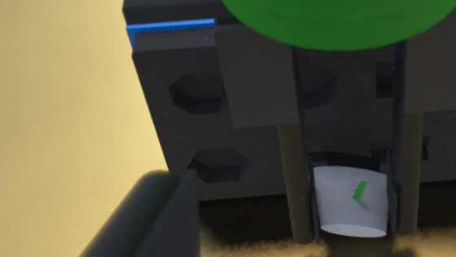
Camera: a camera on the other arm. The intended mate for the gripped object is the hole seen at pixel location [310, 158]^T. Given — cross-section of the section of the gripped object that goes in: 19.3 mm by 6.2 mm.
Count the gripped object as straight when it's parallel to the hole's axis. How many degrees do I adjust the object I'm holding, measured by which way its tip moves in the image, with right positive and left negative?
-2°

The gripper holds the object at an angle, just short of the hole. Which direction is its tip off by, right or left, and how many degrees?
Right, 2 degrees

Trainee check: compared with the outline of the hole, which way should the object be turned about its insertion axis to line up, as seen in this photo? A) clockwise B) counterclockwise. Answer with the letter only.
B

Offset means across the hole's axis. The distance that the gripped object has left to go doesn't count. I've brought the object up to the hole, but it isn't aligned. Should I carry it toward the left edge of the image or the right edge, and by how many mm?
The left edge, 14.7 mm

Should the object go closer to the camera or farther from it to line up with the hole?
Farther
